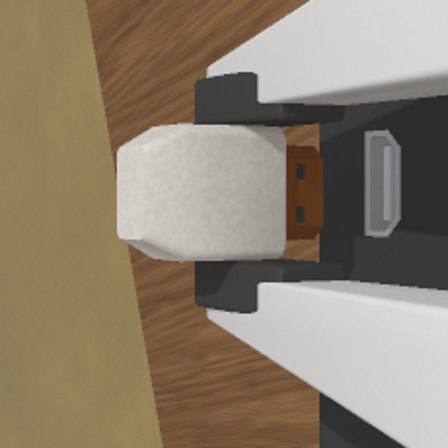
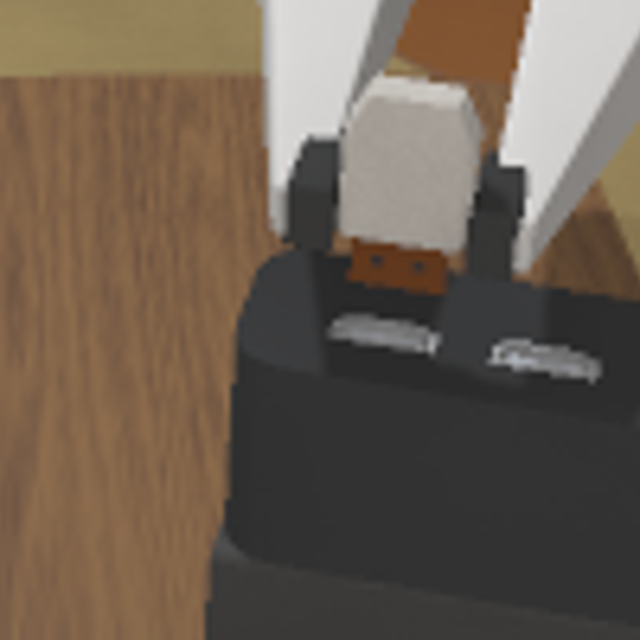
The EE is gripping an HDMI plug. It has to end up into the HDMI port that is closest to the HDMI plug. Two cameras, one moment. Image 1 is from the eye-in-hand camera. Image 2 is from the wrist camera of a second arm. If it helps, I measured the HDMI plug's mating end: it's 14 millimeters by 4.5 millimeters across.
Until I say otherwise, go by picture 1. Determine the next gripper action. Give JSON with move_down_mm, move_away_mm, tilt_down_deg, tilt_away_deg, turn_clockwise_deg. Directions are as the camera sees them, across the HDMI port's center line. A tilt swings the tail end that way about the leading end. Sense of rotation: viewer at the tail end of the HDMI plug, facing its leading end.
{"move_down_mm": -1.4, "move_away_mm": -1.9, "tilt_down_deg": 0, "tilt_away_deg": 2, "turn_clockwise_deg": 0}
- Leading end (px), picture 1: (313, 192)
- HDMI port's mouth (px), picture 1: (382, 183)
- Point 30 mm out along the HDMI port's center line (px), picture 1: (212, 182)
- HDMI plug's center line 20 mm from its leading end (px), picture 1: (200, 192)
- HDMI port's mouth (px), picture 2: (384, 332)
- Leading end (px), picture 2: (398, 280)
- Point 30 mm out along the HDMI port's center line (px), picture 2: (401, 162)
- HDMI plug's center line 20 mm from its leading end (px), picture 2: (410, 163)
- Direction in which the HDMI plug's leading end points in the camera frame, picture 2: [-0.04, 0.83, 0.55]
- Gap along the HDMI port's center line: 11 mm
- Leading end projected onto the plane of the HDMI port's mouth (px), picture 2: (391, 341)
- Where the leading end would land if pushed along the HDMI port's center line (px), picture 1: (372, 192)

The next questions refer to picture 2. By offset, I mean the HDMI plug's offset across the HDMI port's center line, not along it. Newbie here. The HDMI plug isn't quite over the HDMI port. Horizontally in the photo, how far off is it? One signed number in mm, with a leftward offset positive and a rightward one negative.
-1 mm

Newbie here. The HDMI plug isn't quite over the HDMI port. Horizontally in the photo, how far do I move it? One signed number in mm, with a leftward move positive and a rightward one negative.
+1 mm

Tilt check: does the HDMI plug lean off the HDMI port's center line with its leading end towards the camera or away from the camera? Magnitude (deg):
1.6 degrees towards
